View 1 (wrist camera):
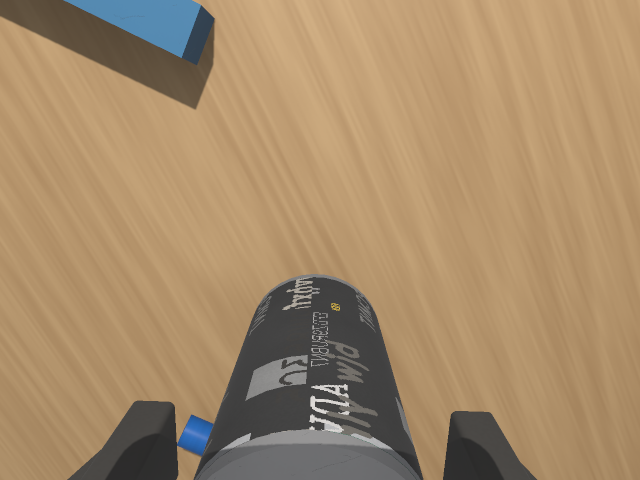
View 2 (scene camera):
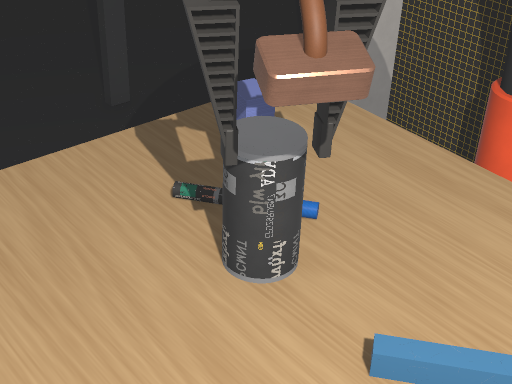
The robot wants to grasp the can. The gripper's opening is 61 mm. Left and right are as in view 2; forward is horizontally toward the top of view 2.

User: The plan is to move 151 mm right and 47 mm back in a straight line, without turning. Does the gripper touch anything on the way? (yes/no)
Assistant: no
